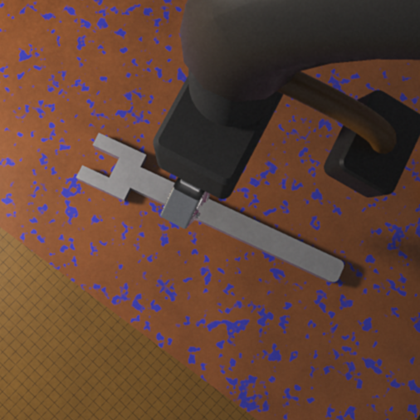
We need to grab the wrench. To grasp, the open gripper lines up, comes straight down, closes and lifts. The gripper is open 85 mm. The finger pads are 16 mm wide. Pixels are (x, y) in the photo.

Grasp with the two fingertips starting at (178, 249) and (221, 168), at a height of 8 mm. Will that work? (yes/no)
yes
